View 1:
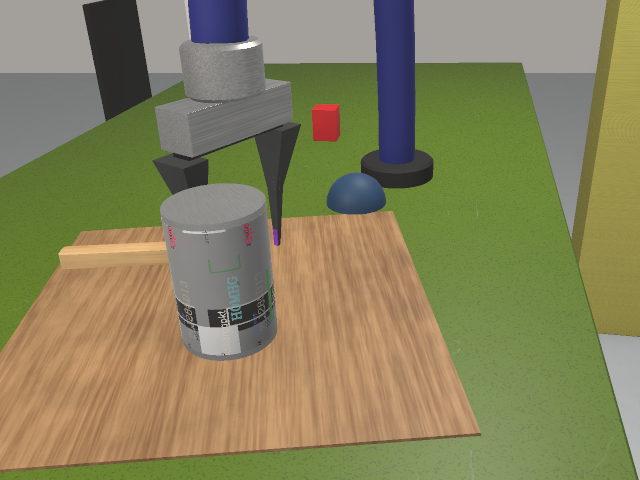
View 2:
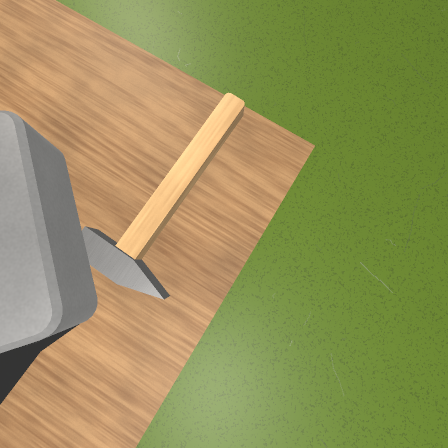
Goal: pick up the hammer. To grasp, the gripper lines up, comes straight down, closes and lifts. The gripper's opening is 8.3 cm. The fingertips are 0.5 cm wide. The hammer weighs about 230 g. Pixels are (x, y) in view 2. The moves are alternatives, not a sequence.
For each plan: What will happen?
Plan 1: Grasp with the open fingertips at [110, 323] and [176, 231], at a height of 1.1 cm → It's held firmly, and lifts cleanly.
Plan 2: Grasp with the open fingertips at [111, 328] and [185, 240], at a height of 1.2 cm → It's held firmly, and lifts cleanly.
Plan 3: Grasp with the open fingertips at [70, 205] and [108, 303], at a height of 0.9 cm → It slips out as the fingers close.
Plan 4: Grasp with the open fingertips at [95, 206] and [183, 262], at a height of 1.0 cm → It's held firmly, and lifts cleanly.
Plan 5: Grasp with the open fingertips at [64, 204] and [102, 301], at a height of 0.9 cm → It slips out as the fingers close.
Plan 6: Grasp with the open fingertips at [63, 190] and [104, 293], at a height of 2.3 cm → The fingers miss it, and close on air.
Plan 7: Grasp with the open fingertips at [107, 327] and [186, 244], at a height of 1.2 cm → It's held firmly, and lifts cleanly.
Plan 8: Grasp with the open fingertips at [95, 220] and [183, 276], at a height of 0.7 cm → It's held firmly, and lifts cleanly.
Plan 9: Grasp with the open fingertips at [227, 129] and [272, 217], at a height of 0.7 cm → A finger hits the hammer on the way in.
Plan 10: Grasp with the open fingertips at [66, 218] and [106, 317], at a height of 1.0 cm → It slips out as the fingers close.
